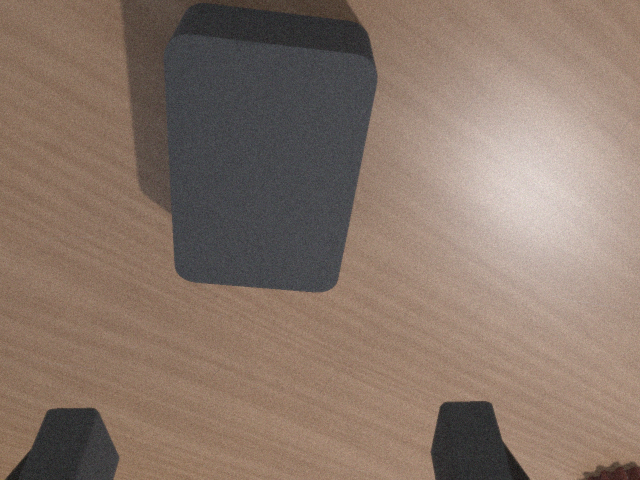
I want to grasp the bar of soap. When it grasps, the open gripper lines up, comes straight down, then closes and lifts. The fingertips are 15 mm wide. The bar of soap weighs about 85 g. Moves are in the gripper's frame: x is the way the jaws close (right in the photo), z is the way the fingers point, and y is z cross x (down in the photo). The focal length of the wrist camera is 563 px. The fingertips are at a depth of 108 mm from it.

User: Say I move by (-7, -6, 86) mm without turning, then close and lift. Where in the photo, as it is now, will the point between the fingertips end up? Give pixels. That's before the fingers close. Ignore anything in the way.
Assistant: (264, 165)

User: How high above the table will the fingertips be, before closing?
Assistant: 14 mm

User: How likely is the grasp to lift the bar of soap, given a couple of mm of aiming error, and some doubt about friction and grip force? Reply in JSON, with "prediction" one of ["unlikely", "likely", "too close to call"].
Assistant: {"prediction": "likely"}

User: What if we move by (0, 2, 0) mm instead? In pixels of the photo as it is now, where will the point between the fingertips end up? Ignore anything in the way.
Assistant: (273, 436)

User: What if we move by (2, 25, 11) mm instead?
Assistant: (292, 449)

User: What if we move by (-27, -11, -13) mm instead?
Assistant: (91, 469)

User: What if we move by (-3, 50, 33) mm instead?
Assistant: (279, 426)
